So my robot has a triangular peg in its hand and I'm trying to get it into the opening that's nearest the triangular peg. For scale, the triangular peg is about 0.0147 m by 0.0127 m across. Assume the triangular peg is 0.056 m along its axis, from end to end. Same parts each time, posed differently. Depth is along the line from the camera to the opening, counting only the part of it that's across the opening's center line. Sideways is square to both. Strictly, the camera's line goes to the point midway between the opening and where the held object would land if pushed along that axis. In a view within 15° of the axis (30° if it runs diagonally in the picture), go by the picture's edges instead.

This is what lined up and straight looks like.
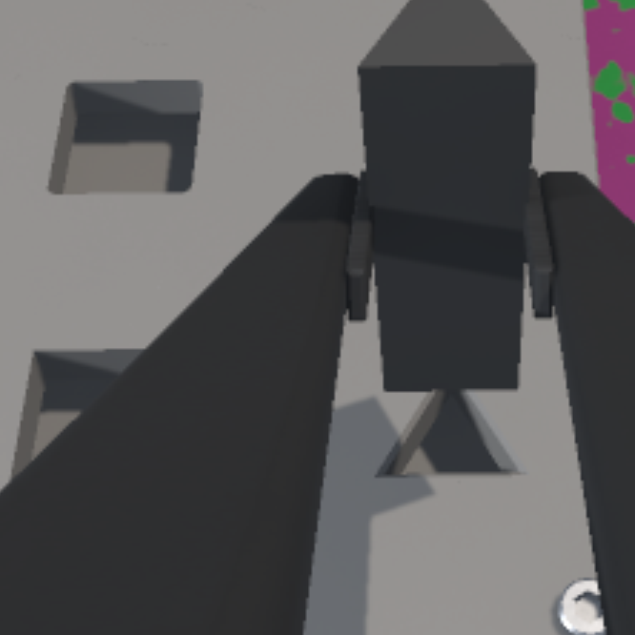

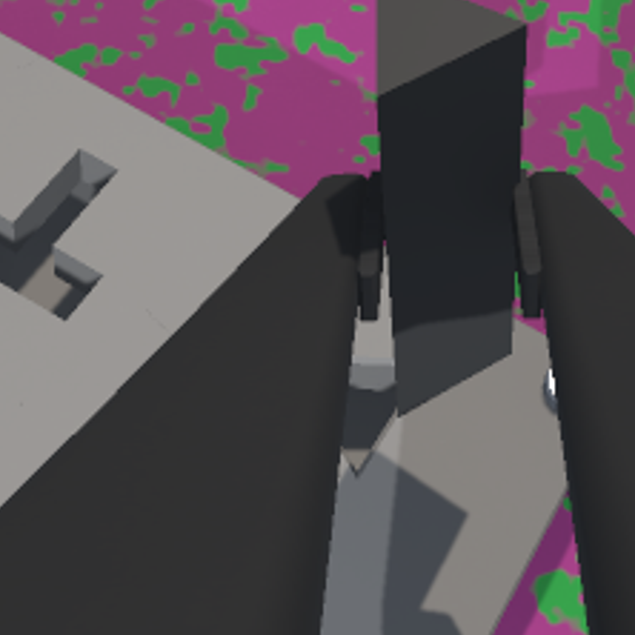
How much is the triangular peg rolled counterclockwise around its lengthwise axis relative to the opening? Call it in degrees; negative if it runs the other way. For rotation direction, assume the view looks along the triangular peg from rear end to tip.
-30
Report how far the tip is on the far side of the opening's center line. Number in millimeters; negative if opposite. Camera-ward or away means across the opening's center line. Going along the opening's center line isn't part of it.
-2.2

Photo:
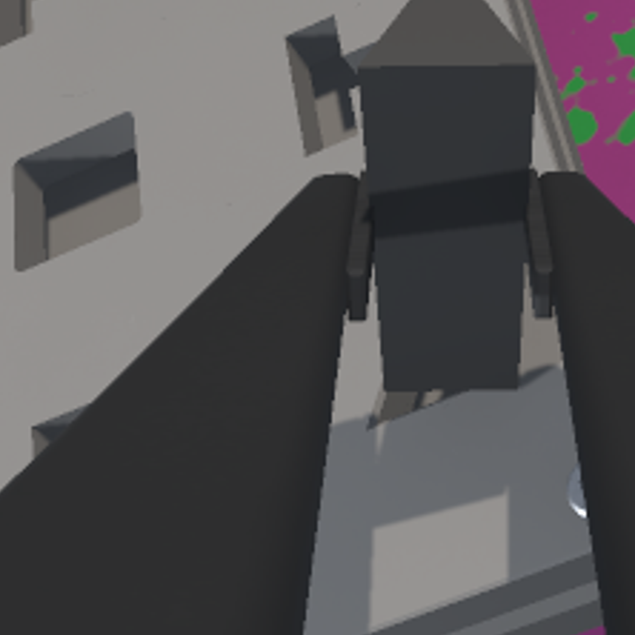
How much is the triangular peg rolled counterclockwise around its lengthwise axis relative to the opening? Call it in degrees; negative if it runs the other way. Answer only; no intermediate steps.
-11
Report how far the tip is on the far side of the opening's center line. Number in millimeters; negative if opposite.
-3.2

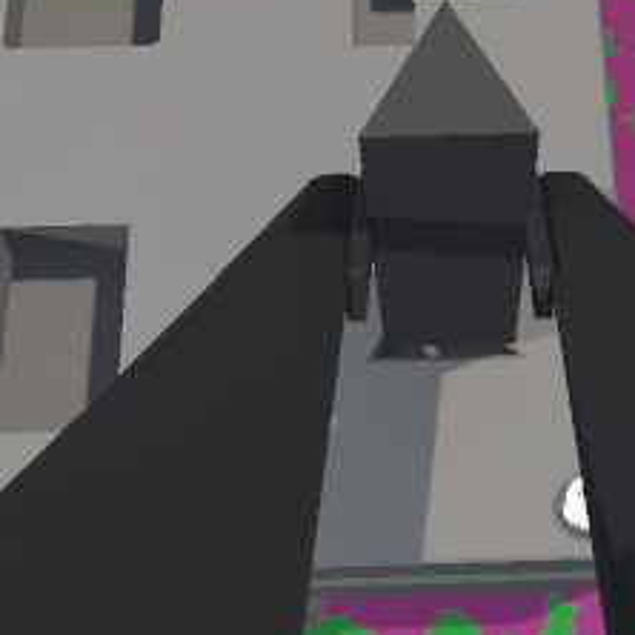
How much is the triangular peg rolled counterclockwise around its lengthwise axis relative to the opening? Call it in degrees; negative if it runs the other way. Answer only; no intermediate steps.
0
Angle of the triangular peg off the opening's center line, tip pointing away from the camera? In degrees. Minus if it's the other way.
0
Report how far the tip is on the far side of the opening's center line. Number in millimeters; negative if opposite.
0.2

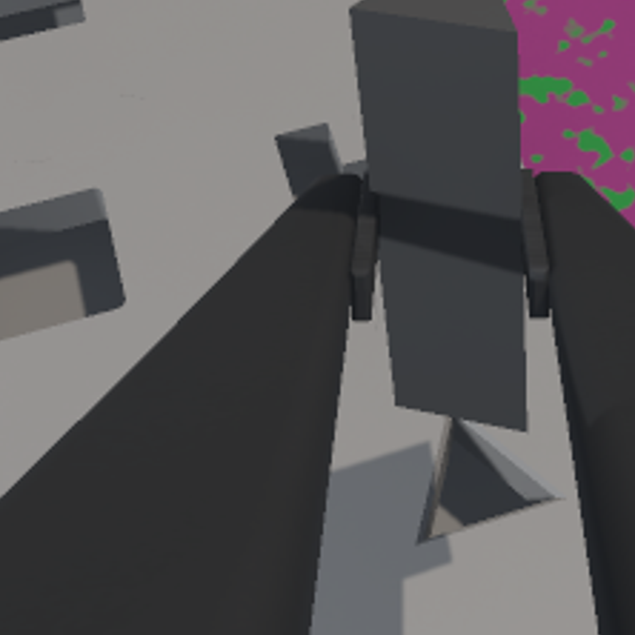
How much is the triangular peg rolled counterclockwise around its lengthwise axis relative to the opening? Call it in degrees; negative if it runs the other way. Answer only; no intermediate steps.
-33
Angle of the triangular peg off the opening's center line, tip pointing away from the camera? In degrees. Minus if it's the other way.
-9
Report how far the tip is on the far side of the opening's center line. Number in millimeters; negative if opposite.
2.2

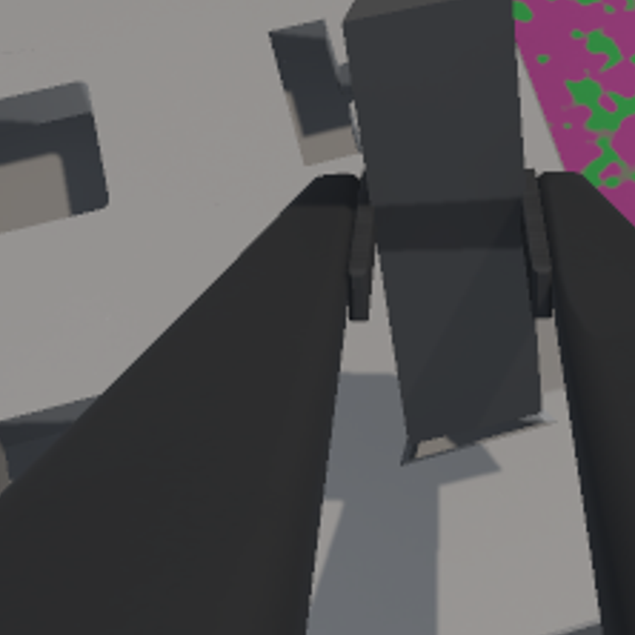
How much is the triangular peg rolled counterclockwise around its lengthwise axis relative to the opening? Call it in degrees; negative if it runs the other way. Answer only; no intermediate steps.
-2
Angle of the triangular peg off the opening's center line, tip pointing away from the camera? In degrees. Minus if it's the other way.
-17
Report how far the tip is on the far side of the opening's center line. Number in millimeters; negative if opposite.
-3.1

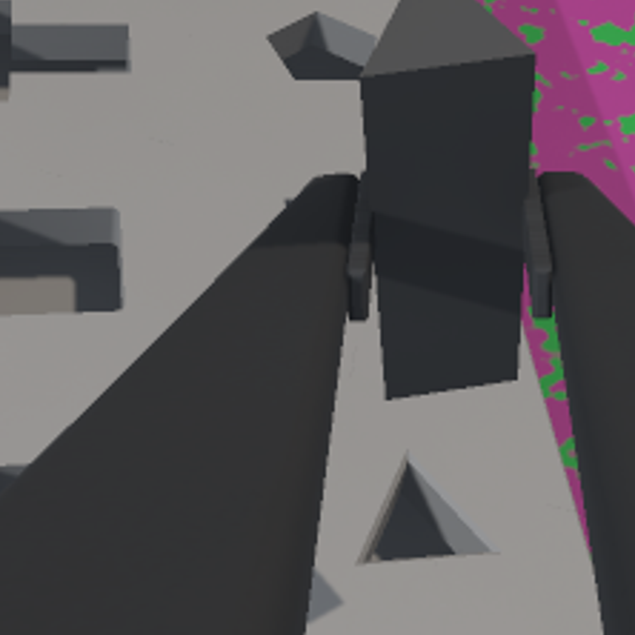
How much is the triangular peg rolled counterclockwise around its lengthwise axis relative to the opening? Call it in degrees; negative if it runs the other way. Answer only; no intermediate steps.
-1
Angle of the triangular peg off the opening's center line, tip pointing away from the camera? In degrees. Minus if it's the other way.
13
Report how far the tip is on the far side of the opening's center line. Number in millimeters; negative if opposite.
-1.0

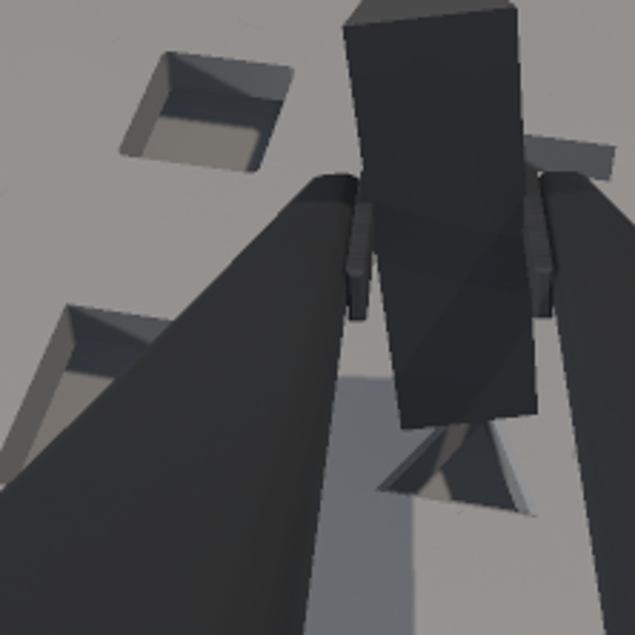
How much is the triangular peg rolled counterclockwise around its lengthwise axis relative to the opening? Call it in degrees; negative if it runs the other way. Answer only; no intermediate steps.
17
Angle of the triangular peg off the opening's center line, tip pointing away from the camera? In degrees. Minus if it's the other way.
-6
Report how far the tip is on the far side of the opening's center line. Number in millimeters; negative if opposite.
2.9
